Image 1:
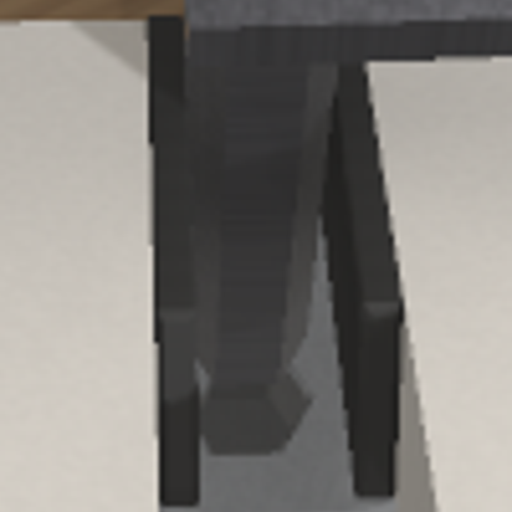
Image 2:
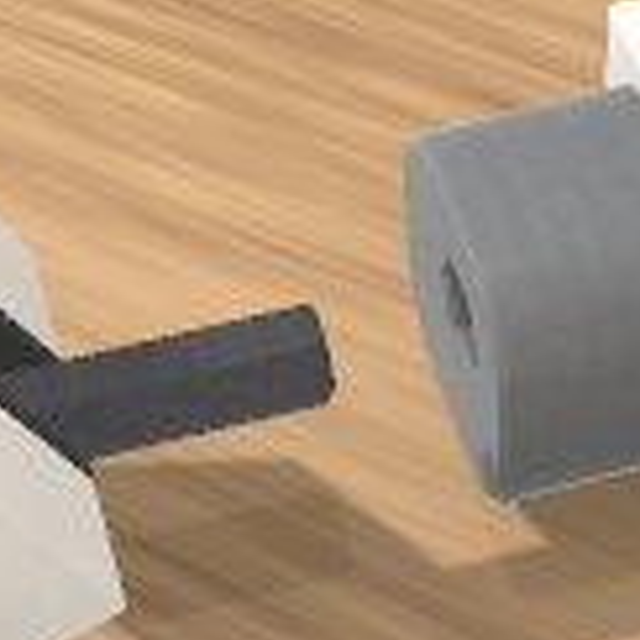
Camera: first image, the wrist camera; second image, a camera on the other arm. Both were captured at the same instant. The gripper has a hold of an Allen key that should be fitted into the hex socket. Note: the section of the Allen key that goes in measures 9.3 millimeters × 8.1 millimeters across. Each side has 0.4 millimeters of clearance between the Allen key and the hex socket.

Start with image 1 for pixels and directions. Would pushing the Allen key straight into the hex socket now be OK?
Yes. It's lined up and straight, so slide it straight in.
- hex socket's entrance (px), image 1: (242, 398)
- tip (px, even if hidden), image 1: (244, 339)
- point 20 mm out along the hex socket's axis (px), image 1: (248, 297)
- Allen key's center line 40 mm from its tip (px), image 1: (260, 88)
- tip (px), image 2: (323, 352)
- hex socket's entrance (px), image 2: (460, 318)
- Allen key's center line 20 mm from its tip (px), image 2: (92, 407)
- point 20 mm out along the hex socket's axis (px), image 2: (231, 372)
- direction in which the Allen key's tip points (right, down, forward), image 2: [0.97, -0.22, 0.11]
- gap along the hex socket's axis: 12 mm
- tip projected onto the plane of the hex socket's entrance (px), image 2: (460, 320)
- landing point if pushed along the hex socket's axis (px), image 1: (241, 397)
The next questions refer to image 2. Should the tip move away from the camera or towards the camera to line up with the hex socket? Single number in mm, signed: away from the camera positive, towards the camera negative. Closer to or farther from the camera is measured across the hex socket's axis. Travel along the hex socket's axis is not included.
0
